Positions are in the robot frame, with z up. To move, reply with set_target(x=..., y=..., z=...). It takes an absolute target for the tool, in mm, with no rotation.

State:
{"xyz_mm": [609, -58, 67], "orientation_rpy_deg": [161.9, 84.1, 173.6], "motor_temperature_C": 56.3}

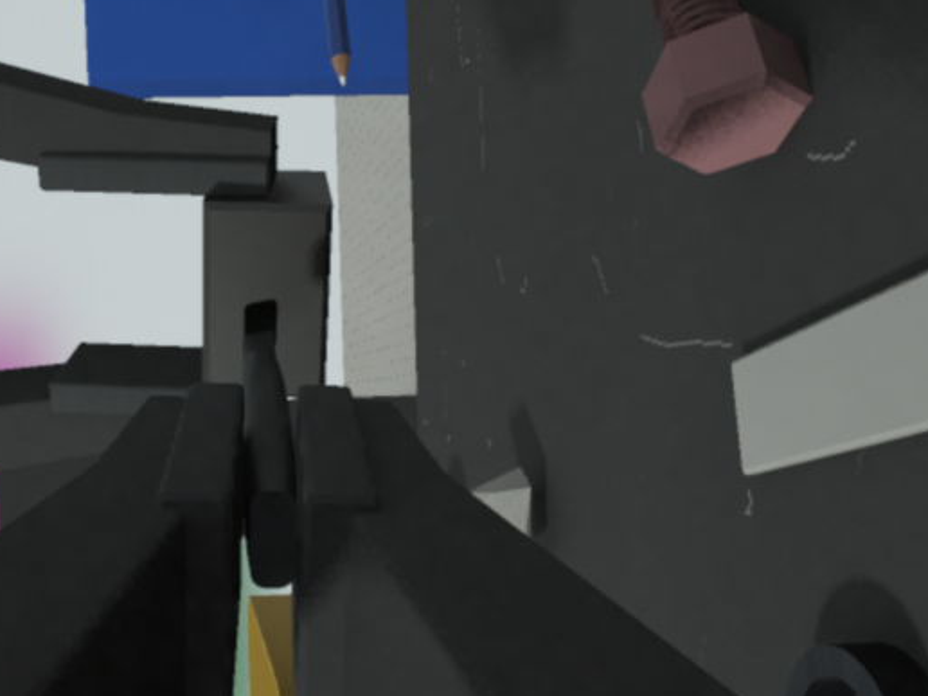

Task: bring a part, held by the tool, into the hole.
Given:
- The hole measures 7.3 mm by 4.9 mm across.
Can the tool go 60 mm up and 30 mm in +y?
set_target(x=609, y=-28, z=127)
